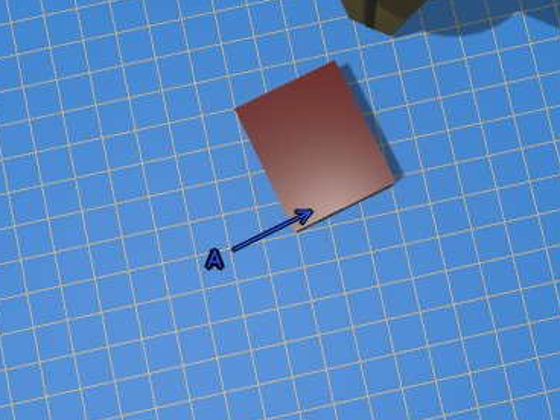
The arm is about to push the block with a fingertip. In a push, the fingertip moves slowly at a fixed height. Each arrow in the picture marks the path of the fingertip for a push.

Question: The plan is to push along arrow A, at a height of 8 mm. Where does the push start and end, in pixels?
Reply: From [233, 249] to [310, 211]

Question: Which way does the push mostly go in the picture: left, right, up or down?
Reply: right

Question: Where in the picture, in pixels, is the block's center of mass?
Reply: [316, 149]

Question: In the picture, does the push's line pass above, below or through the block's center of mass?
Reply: Below it

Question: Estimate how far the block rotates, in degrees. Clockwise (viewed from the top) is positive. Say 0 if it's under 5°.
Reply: -24
